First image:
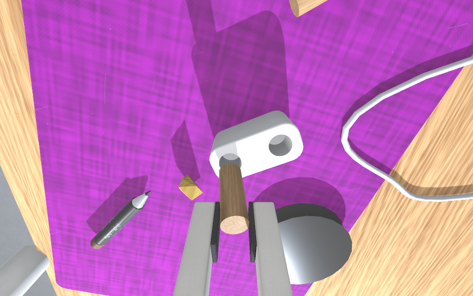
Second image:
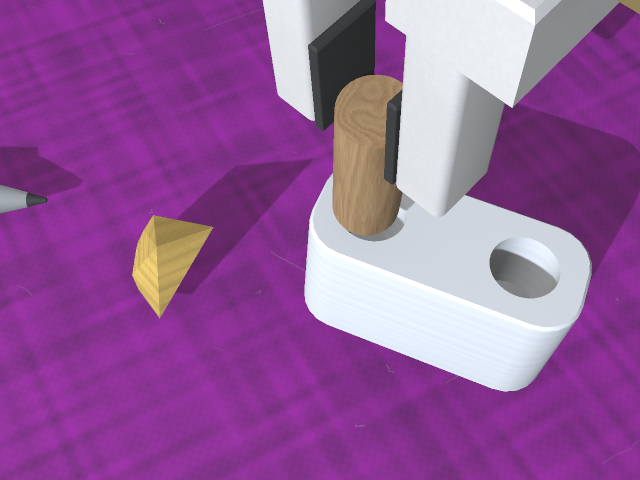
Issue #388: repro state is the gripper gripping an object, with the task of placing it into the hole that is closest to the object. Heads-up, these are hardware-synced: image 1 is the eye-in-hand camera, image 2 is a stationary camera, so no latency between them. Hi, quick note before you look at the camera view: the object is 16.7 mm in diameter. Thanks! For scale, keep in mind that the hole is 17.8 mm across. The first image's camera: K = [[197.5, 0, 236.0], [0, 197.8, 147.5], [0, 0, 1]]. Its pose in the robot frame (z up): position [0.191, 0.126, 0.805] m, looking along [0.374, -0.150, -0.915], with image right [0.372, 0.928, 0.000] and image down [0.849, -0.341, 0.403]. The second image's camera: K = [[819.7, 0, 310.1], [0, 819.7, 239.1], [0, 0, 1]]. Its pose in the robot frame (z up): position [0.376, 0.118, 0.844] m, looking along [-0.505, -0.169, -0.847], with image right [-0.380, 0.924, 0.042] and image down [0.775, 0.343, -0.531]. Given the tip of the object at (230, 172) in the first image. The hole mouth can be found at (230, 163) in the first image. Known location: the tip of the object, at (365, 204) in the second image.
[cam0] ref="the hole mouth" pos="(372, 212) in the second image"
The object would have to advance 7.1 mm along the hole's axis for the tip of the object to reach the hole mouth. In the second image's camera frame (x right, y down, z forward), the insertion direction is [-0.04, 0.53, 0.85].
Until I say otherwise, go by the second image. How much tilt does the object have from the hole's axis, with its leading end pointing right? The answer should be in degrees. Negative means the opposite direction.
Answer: 1
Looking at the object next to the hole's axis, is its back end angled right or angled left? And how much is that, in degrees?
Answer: left, 1 deg
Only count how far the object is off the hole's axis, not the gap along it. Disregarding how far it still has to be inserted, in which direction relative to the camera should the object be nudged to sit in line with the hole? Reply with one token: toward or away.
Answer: away
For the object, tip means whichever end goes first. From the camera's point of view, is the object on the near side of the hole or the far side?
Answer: The near side.
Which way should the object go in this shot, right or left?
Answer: It should go right.
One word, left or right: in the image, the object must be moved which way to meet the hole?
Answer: right
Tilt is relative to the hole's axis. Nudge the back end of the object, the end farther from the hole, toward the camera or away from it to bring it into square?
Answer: Away from it
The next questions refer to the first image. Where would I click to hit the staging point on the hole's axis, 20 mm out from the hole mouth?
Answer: (229, 177)
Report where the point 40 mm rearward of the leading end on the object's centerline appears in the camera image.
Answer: (234, 216)
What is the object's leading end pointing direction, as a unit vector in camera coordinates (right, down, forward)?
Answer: [-0.09, -0.55, 0.83]
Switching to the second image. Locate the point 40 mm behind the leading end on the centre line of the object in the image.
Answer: (374, 125)
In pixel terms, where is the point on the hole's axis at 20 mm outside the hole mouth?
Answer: (381, 165)
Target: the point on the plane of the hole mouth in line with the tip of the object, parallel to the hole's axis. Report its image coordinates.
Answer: (363, 220)
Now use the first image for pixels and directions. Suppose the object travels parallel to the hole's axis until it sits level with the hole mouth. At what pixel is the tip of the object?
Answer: (230, 167)
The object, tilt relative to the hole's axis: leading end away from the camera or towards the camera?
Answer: towards
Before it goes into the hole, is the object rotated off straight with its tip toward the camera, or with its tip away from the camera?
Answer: It's rotated with its tip toward the camera.
